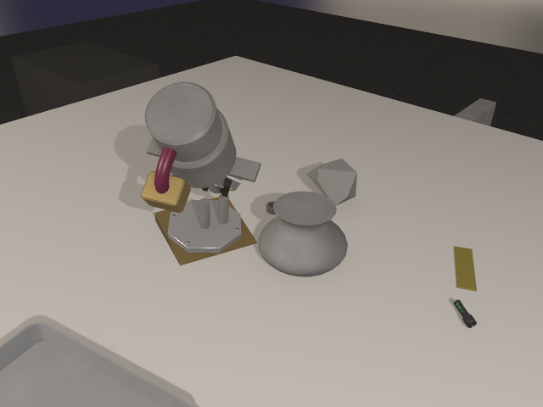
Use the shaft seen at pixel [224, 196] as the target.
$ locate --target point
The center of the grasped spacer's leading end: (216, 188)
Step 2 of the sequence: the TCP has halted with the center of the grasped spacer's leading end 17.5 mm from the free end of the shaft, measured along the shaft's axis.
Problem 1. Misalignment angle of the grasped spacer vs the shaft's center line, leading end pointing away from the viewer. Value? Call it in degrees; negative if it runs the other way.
3
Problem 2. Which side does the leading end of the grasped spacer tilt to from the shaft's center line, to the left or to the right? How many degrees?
Left, 10 degrees
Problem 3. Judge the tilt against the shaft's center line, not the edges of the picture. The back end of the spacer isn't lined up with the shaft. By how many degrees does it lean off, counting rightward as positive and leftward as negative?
+10°
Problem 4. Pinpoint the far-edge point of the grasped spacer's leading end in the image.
(216, 182)
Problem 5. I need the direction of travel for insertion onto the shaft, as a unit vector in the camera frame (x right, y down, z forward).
[-0.08, 0.76, 0.64]
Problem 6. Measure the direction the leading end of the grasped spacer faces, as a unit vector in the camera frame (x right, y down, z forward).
[-0.25, 0.71, 0.66]
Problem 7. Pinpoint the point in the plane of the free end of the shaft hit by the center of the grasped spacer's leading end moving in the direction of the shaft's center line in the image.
(215, 198)
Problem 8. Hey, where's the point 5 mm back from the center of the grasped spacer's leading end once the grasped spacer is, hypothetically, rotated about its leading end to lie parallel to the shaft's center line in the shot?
(216, 185)
